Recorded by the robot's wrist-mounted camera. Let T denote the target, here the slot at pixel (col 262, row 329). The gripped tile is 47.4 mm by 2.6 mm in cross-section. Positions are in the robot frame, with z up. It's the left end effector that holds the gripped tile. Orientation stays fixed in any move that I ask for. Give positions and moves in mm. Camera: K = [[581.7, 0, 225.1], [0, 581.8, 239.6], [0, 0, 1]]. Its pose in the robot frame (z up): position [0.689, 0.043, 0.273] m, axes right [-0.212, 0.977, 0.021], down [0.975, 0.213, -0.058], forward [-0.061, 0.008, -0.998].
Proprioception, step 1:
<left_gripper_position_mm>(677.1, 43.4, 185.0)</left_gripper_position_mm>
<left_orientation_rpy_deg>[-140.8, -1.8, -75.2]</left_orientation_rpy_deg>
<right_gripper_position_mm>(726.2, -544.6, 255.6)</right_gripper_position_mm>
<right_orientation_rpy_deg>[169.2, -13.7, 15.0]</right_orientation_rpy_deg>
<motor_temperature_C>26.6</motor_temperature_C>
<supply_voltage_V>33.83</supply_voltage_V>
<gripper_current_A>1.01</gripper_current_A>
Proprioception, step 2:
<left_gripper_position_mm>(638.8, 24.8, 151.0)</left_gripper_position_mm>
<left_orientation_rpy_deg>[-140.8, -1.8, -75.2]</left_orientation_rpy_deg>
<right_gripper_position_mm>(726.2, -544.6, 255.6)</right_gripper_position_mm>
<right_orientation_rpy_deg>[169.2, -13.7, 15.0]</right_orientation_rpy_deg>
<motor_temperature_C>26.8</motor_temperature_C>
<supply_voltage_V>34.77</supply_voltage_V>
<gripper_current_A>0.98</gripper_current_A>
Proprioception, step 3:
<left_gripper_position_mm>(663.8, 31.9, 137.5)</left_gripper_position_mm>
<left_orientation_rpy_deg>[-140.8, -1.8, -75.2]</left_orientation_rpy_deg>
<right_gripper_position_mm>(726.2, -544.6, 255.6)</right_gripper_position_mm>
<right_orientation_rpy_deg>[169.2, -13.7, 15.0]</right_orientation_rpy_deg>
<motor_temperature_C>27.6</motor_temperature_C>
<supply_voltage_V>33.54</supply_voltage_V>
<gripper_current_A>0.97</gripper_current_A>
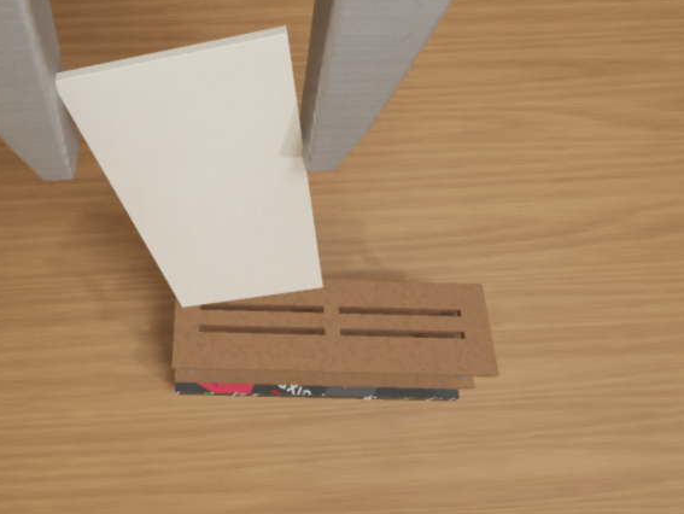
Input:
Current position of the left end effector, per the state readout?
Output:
(663.8, 31.9, 137.5)
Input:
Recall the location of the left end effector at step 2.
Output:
(638.8, 24.8, 151.0)
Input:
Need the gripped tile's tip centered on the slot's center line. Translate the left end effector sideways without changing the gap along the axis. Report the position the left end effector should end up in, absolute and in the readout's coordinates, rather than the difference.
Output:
(665.1, 38.5, 138.6)
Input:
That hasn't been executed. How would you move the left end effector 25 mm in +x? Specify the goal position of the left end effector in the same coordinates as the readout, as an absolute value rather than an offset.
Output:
(688.8, 31.9, 137.5)
